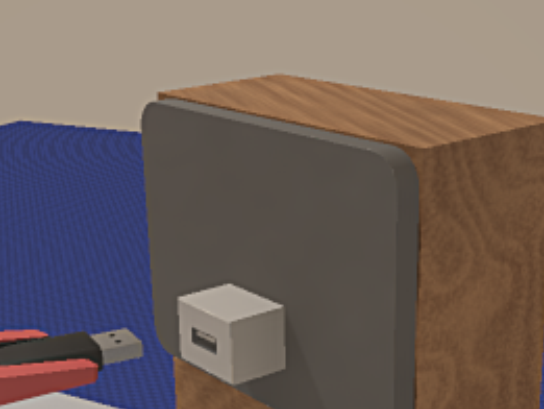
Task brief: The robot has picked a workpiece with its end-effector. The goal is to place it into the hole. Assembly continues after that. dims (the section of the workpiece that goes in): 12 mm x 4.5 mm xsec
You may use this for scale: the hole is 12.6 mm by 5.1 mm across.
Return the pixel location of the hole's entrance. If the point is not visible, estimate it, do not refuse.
(204, 340)
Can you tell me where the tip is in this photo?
(135, 342)
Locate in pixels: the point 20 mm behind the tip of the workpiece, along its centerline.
(65, 356)
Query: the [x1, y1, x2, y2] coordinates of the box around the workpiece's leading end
[126, 327, 143, 356]
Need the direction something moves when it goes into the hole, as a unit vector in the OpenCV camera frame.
[0.82, -0.25, 0.52]
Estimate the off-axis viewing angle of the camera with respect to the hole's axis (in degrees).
59.3°
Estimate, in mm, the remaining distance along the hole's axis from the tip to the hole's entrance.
18.8 mm
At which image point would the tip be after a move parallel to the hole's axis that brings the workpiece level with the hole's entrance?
(191, 326)
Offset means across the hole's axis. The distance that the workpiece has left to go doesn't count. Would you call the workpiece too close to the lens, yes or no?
No
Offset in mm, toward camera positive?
-4.4 mm
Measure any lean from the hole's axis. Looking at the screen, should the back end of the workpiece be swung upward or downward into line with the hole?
downward
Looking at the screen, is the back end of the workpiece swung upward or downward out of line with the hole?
upward
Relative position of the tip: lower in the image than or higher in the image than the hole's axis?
higher
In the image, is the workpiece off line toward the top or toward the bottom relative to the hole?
Toward the top
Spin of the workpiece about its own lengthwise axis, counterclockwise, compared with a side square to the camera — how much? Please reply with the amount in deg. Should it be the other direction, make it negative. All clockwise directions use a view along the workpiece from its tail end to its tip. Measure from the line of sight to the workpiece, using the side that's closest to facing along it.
-22.5
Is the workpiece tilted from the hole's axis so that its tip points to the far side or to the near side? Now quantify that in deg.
near side, 9.4°
